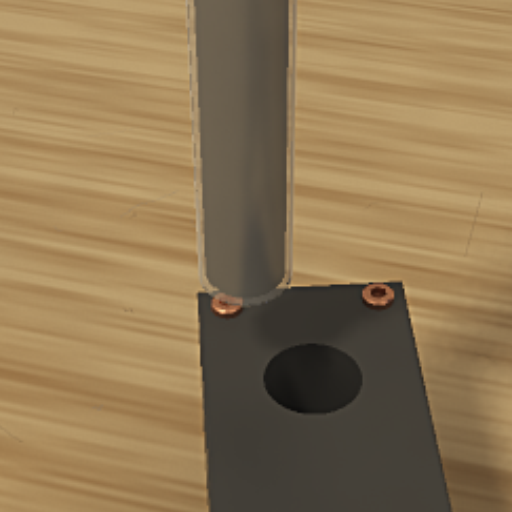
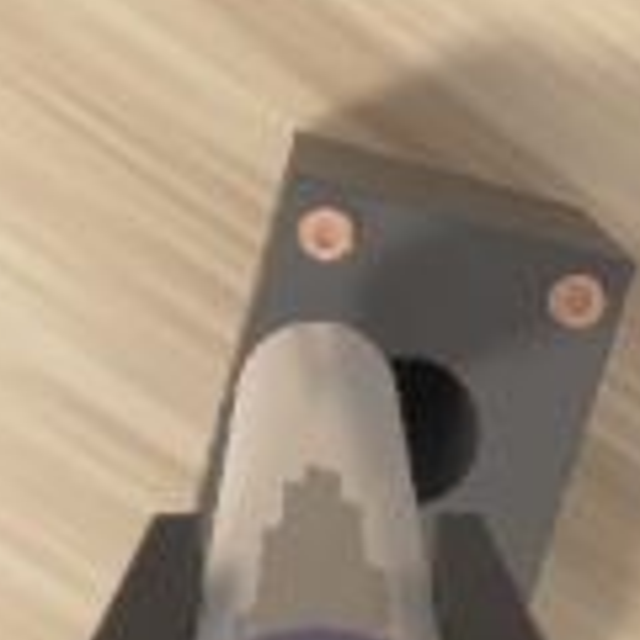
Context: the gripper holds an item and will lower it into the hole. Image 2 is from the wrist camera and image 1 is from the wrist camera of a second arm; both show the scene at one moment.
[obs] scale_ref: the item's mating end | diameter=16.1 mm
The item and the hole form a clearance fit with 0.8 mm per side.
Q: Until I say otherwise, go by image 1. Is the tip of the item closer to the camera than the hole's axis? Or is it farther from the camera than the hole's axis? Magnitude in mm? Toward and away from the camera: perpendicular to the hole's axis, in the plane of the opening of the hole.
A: Farther, 5 mm
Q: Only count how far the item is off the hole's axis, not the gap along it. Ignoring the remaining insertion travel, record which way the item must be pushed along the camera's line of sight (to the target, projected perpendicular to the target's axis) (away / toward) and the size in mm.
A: Toward, 5 mm
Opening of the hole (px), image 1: [312, 378]
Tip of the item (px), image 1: [245, 277]
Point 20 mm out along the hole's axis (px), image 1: [315, 295]
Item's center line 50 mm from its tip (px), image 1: [241, 20]
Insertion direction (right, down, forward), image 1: [0.03, 0.69, 0.72]
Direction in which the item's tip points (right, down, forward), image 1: [0.03, 0.69, 0.72]
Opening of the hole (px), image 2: [401, 432]
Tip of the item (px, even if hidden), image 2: [316, 396]
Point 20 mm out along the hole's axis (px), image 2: [409, 478]
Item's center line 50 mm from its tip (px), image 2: [316, 534]
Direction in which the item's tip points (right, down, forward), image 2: [0.01, -0.24, 0.97]
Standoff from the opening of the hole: 20 mm
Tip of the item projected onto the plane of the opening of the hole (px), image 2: [316, 358]
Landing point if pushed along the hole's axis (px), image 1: [246, 359]
